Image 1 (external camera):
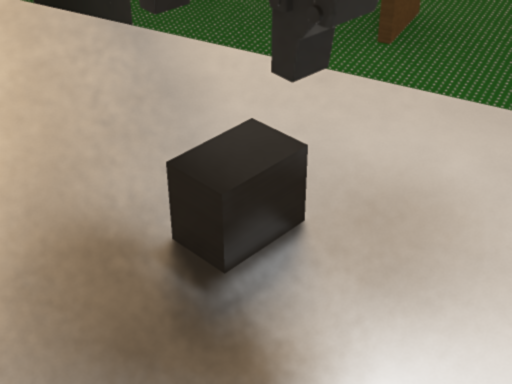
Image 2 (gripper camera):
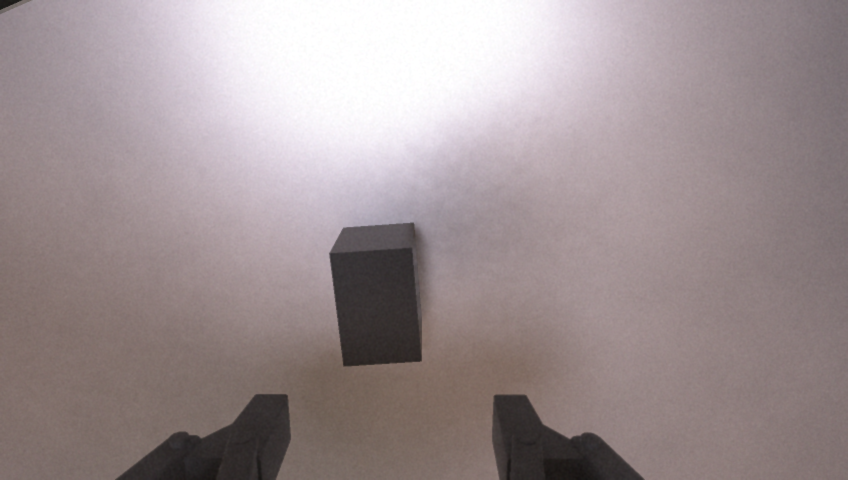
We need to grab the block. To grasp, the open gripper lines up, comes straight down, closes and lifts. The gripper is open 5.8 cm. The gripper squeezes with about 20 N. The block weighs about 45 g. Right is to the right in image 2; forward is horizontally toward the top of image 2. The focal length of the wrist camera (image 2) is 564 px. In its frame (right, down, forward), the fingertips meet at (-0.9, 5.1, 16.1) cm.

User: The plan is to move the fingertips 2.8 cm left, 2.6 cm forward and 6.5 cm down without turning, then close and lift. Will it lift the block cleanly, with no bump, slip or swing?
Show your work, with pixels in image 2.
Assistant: Open fingertips: (250, 259) and (402, 259)
Their height above the table: 2.5 cm
Way in: a finger hits the block at (412, 248).
Answer: No

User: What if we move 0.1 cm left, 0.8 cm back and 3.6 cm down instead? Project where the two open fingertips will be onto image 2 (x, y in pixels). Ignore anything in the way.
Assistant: (311, 378) and (477, 378)

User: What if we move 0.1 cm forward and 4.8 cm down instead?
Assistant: (319, 339) and (477, 339)

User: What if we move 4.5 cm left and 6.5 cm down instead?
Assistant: (213, 323) and (360, 323)

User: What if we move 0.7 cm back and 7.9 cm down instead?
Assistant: (333, 324) and (470, 324)
